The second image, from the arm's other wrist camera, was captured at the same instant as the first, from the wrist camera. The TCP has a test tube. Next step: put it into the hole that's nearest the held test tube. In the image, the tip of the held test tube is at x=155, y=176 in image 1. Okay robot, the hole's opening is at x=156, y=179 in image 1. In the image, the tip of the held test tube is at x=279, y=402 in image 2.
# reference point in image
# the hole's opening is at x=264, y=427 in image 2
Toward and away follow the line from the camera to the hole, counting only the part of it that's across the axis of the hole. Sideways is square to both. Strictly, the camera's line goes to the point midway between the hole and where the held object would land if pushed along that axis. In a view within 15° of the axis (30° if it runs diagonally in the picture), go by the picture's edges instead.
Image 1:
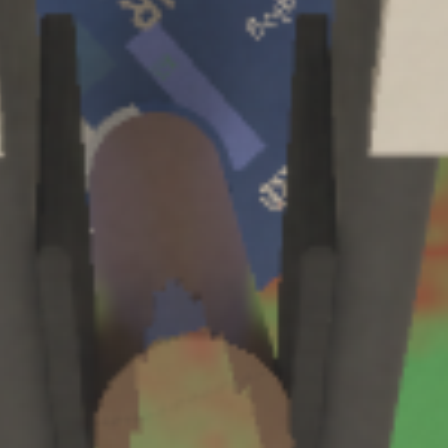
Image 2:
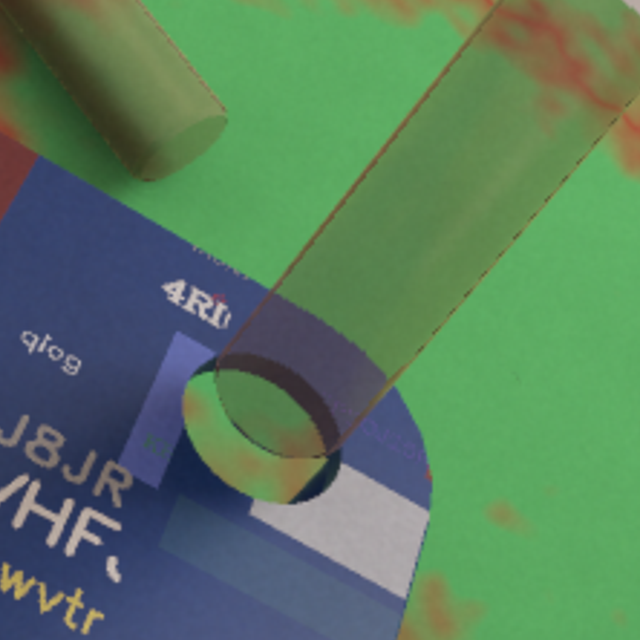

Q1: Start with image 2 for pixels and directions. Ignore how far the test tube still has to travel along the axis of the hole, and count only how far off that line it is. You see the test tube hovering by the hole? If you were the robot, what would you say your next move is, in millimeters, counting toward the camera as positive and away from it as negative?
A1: -1.0 mm

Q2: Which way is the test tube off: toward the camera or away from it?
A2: Toward the camera, 1.0 mm.

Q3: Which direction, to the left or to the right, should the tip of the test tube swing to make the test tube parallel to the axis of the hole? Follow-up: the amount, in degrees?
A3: left, 1.9 degrees

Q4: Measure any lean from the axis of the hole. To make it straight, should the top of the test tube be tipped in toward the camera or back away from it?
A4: It should be tipped 1.6 degrees in toward the camera.

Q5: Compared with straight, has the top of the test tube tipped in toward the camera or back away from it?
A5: It has tipped 1.6 degrees back away from the camera.
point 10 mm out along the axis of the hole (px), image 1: x=155, y=198
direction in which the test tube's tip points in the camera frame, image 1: [-0.06, -0.37, 0.93]
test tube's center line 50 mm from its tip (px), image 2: x=575, y=38
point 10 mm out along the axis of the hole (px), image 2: x=318, y=366
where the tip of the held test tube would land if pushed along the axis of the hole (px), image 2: x=254, y=429
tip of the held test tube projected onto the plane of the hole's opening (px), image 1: x=156, y=168

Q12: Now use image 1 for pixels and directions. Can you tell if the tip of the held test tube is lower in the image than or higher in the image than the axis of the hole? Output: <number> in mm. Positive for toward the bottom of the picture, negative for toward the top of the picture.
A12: -1.1
